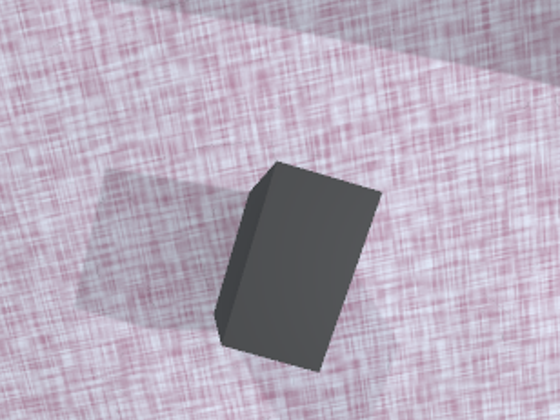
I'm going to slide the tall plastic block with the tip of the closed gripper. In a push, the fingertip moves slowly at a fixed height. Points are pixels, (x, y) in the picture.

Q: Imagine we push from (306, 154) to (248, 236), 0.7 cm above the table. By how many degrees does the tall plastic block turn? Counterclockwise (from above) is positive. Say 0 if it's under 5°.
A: 22
